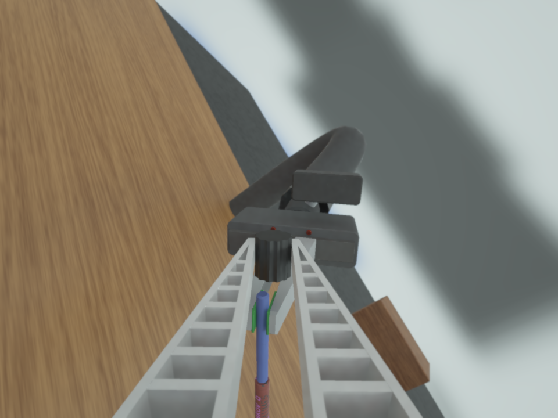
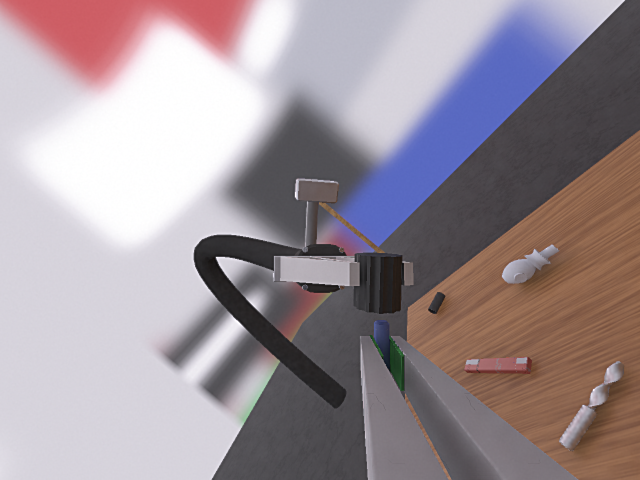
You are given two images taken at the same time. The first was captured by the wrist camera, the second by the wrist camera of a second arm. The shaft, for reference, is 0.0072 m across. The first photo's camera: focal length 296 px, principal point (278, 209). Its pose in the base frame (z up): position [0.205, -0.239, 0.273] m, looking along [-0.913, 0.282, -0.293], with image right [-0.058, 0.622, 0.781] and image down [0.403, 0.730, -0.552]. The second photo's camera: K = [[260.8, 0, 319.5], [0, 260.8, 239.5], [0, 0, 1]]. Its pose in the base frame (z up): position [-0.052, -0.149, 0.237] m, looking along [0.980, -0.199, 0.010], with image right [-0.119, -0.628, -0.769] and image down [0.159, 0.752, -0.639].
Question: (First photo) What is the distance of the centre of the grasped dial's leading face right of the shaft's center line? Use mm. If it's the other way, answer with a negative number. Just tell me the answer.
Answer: 5.5
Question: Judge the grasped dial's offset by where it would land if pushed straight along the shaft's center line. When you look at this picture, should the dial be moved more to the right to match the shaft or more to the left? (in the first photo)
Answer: left
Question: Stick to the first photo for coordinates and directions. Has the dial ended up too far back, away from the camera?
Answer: Yes
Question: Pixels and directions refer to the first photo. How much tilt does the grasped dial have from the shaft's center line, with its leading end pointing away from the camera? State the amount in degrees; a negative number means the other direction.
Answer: -7
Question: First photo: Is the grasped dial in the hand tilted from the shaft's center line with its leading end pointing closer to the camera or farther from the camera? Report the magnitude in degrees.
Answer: 7° closer
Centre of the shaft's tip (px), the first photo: (262, 293)
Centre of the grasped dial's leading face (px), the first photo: (272, 274)
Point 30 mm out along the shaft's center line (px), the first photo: (263, 245)
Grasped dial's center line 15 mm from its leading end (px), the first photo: (273, 249)
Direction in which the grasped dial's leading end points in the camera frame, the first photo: [-0.02, 0.98, 0.22]
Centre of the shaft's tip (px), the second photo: (381, 321)
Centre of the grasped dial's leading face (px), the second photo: (376, 306)
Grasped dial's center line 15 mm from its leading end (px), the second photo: (377, 273)
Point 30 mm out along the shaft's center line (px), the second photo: (380, 258)
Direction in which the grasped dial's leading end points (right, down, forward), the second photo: [-0.02, 1.00, 0.03]
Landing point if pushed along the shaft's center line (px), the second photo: (377, 325)
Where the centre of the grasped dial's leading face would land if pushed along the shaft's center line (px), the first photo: (272, 286)
